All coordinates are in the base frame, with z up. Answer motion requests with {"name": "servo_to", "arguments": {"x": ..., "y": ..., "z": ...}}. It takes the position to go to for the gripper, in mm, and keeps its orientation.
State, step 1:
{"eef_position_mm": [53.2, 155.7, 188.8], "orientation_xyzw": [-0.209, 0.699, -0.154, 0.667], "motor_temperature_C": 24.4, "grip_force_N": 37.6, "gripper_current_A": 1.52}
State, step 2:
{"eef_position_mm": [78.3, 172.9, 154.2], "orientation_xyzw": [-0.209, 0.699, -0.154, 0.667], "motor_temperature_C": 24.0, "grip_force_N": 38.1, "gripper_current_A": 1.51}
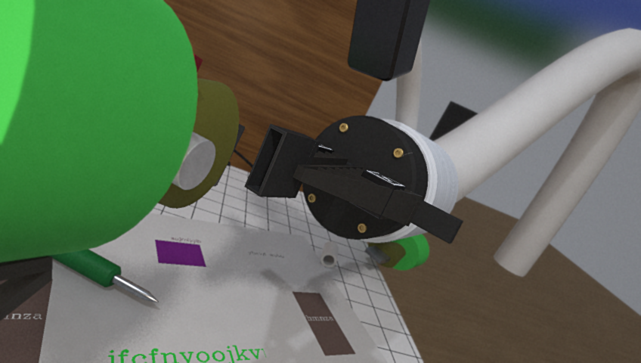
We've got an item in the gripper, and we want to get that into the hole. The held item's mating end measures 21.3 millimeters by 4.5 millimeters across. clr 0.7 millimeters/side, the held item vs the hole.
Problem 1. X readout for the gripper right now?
78.3 mm

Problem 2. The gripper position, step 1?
[53.2, 155.7, 188.8]
